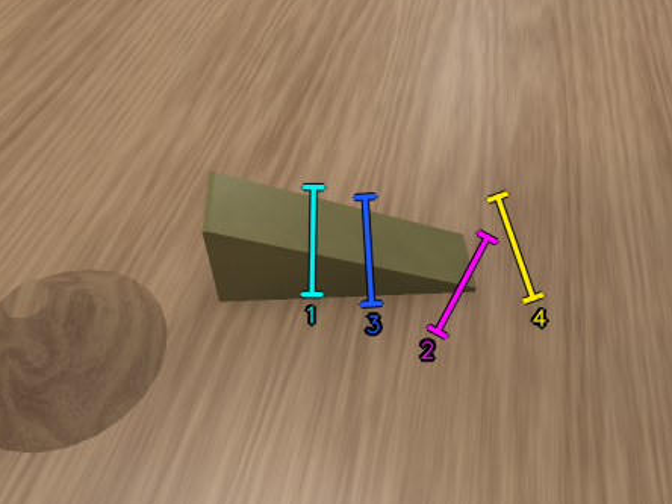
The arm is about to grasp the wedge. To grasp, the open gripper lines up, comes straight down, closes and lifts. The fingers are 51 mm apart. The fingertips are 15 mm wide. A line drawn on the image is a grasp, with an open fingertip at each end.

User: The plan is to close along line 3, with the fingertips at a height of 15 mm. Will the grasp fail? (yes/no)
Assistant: no
